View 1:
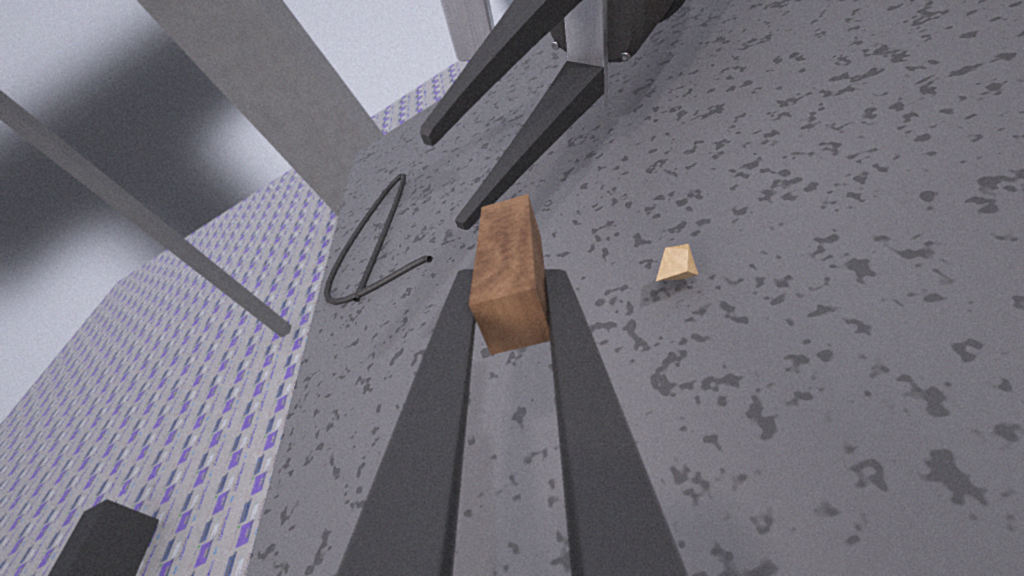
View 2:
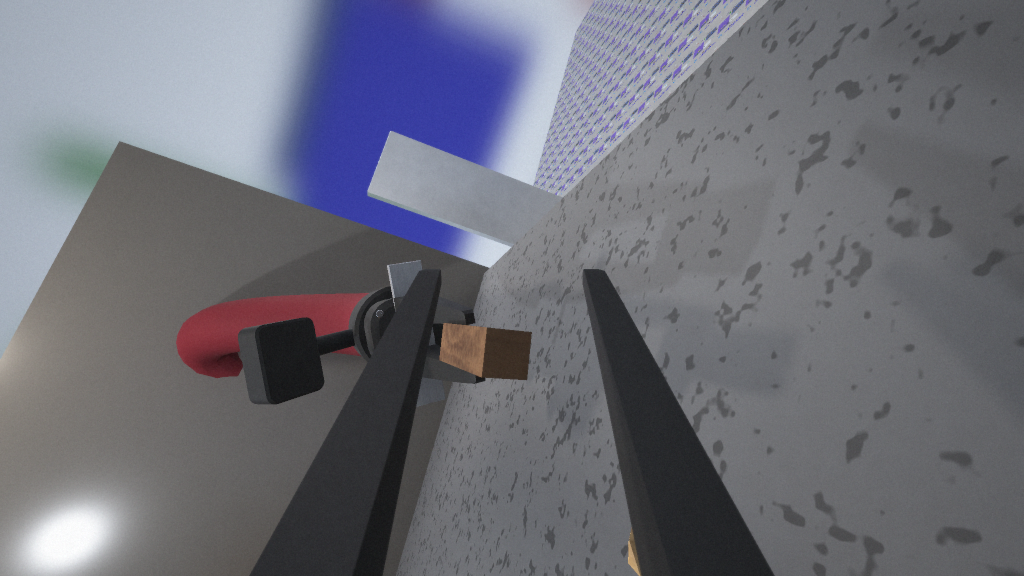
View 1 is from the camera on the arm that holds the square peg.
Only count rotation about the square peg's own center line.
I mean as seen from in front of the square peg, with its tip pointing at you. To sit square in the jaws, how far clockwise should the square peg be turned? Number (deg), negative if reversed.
-17
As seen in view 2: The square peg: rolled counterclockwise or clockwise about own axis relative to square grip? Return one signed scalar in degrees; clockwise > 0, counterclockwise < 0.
17
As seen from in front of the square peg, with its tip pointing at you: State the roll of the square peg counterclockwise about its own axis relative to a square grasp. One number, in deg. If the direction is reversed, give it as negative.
-17
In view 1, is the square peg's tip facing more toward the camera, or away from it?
away
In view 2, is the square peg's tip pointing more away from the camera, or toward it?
toward
